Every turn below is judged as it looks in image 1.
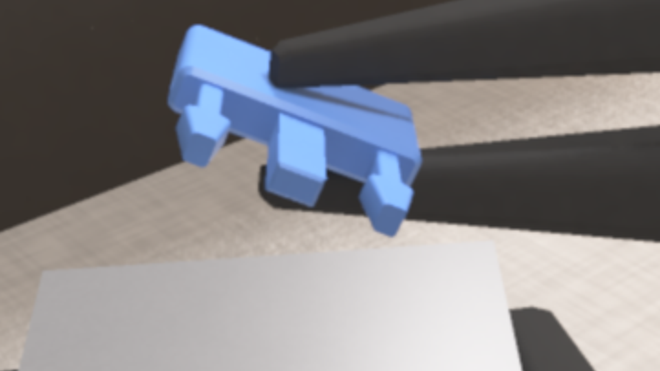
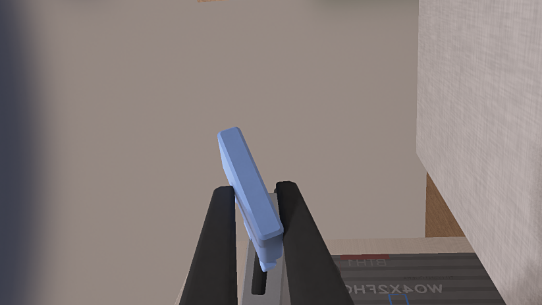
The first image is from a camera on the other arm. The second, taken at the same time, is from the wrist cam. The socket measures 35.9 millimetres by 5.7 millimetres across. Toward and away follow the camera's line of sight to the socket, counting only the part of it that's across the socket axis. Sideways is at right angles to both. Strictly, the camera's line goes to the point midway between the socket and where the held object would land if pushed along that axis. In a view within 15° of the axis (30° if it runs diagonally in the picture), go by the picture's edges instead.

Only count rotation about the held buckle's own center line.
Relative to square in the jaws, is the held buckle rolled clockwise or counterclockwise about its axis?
clockwise
